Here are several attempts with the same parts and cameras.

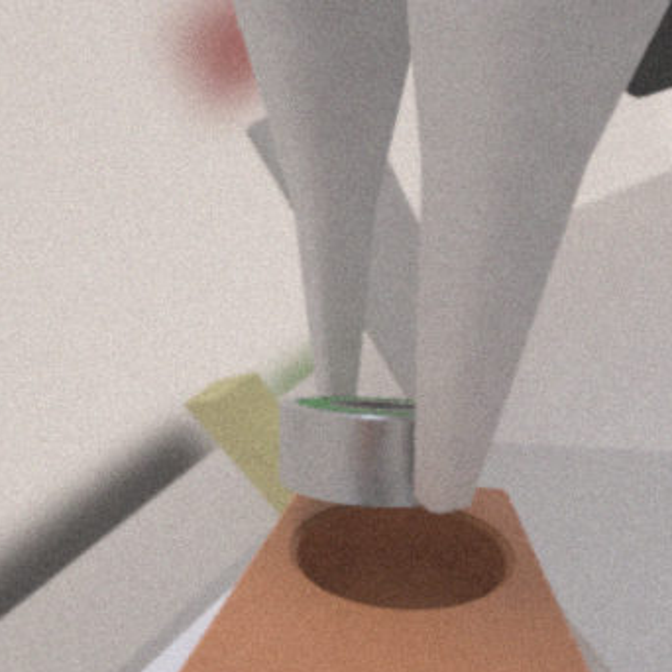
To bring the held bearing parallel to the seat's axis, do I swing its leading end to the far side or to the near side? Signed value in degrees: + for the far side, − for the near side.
6
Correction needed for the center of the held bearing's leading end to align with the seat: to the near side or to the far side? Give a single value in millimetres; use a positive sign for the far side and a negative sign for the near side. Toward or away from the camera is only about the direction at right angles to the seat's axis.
-7
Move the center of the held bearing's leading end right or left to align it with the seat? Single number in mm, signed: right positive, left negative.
4

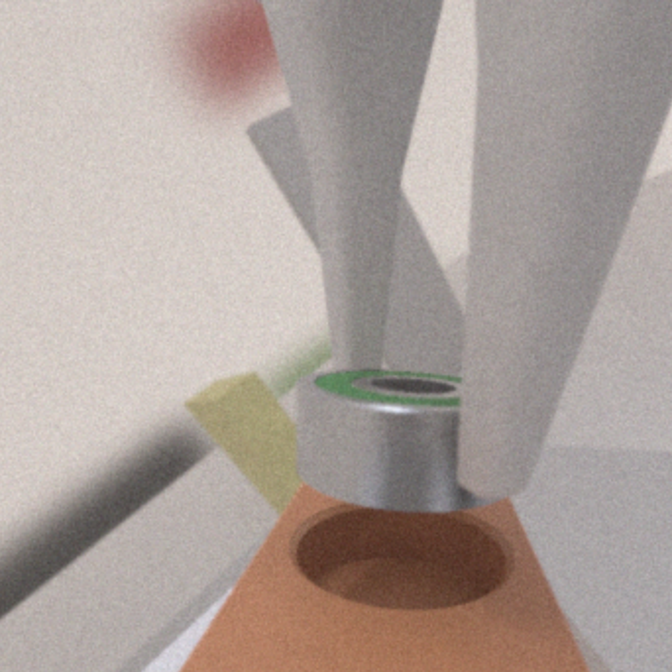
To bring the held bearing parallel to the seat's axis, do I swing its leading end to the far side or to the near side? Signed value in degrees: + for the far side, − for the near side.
0
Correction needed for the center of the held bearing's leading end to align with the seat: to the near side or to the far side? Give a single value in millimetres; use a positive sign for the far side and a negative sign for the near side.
0
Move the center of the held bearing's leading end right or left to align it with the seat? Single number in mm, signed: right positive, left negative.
0

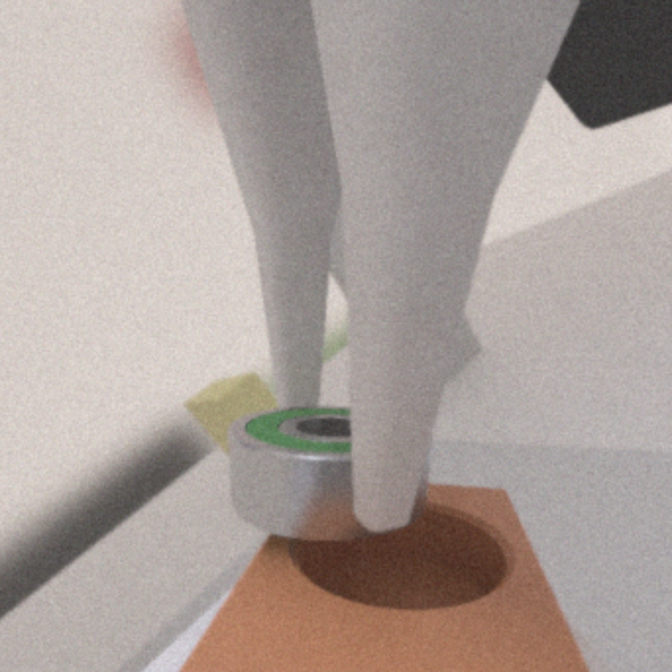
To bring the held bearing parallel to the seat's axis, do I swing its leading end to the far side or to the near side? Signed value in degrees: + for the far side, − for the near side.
0
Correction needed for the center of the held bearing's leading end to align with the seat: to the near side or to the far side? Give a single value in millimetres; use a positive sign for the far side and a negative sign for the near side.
-8
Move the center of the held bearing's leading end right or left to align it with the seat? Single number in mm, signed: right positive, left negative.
11

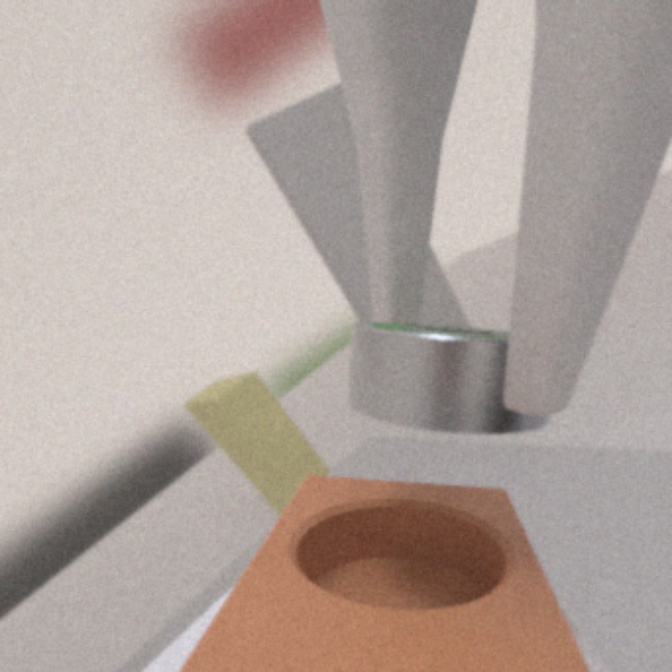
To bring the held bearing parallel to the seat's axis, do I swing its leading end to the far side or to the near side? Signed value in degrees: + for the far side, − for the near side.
0
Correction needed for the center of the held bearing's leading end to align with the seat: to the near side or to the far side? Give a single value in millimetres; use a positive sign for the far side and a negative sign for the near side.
-9
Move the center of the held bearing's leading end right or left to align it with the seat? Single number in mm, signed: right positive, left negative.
-5

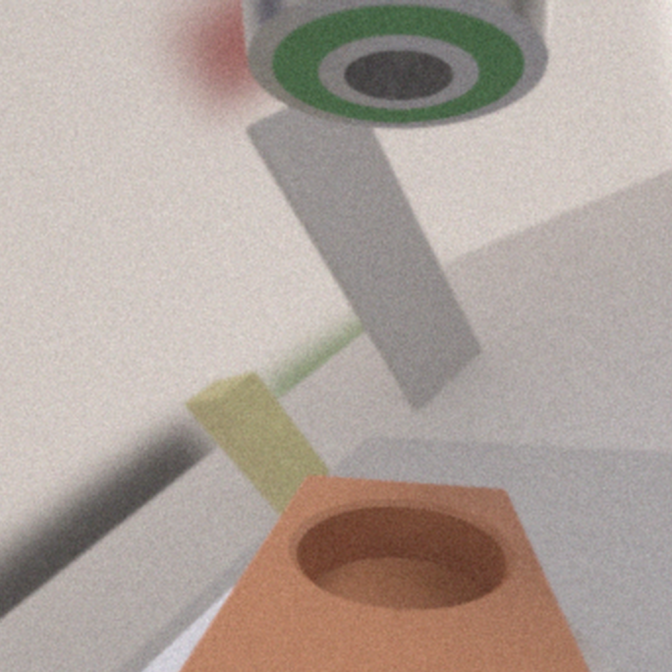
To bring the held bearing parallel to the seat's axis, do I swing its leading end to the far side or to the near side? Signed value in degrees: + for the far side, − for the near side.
0
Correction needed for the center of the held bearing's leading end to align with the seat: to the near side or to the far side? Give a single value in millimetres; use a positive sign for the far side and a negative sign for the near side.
3
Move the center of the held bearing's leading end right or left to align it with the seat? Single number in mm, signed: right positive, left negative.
4

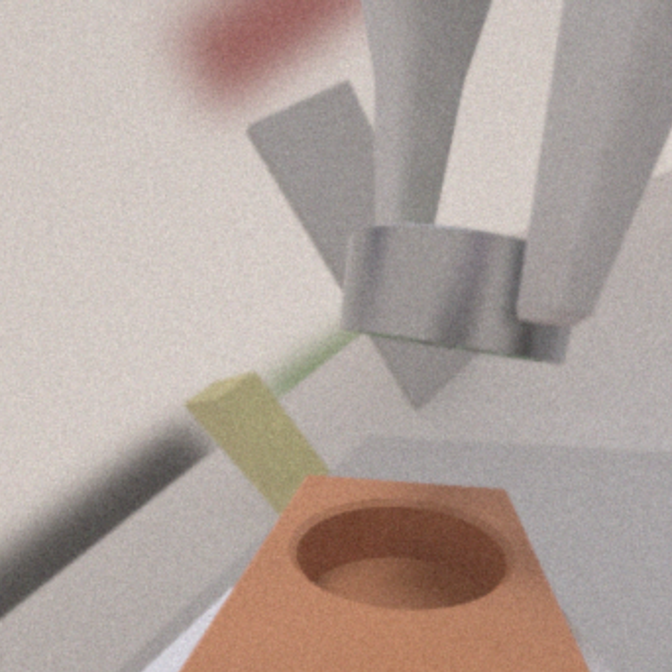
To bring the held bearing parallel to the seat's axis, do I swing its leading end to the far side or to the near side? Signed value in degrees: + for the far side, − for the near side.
6
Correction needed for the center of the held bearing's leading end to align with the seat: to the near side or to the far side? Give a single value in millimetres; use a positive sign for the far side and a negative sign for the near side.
-4
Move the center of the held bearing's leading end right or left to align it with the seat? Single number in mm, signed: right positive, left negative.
-4

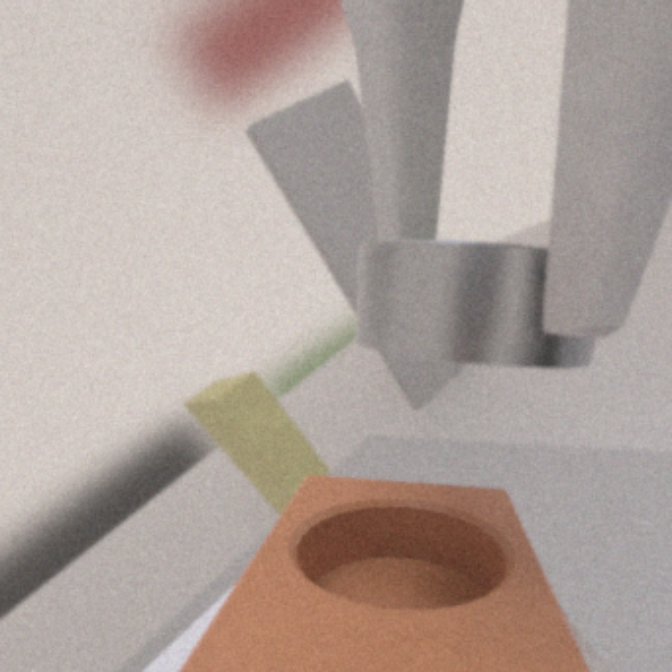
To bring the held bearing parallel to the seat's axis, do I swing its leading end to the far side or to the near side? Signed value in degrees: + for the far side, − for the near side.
0
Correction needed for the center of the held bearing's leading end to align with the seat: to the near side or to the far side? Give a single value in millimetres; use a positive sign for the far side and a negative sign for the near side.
-2
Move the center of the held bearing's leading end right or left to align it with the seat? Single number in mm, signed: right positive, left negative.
-7

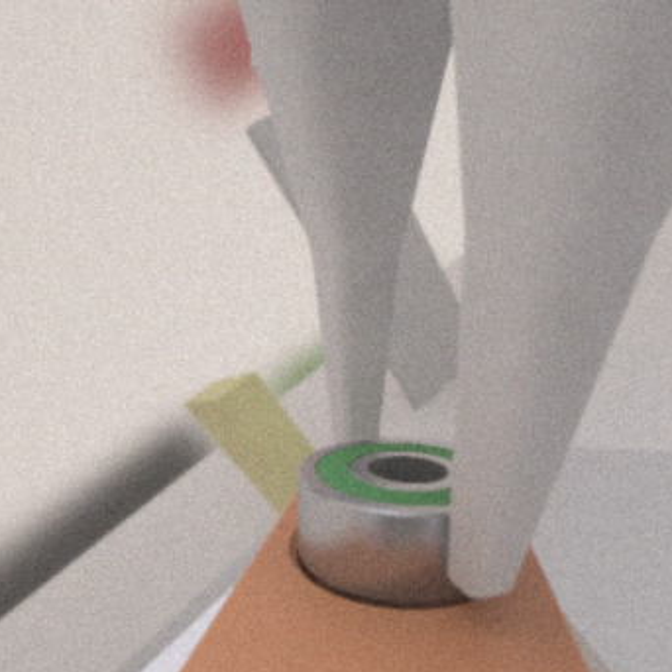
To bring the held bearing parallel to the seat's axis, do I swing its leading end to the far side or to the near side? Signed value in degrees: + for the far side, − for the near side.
0
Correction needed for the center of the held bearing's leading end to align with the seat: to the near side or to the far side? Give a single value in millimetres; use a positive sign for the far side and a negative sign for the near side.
0
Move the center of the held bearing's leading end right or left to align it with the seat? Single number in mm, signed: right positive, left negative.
0
